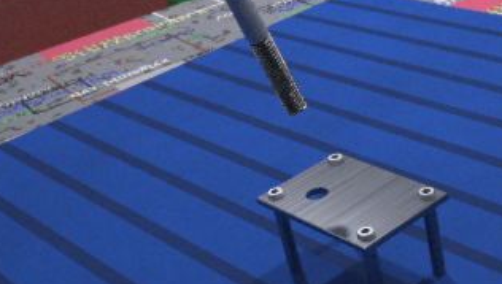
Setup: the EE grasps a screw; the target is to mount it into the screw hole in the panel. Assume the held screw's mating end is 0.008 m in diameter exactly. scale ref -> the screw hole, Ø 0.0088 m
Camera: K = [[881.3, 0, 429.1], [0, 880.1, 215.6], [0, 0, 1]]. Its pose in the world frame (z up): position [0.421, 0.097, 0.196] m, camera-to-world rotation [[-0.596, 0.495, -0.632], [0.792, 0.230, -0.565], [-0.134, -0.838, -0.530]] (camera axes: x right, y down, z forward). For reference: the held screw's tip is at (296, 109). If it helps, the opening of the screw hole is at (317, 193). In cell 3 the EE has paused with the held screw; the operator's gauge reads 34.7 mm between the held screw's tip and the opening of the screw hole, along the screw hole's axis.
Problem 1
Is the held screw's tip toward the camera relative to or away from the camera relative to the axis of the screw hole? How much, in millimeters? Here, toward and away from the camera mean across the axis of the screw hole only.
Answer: away, 0.4 mm
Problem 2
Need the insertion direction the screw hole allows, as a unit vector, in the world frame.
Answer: [0.00, 0.00, -1.00]
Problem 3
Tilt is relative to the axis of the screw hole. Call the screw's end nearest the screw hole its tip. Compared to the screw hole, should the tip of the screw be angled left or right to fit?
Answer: Left.
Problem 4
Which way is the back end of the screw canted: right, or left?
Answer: It's canted left.
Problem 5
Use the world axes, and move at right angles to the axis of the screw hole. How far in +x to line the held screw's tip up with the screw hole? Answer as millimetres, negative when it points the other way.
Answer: +0.2
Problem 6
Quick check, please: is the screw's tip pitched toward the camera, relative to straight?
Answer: No
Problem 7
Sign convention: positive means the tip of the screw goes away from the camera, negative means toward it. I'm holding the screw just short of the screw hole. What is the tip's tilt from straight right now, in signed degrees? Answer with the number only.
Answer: 3
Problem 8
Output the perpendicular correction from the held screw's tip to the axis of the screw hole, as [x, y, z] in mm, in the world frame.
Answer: [0.2, 0.3, 0.0]
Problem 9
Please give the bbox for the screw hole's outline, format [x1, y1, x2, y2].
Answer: [305, 187, 328, 199]
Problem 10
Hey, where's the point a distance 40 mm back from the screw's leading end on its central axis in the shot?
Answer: (244, 10)
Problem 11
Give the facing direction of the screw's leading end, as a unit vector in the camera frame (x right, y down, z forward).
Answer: [0.34, 0.74, 0.58]
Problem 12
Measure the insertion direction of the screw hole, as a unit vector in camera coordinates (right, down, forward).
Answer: [0.13, 0.84, 0.53]
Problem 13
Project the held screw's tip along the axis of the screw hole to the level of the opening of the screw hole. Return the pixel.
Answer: (316, 193)
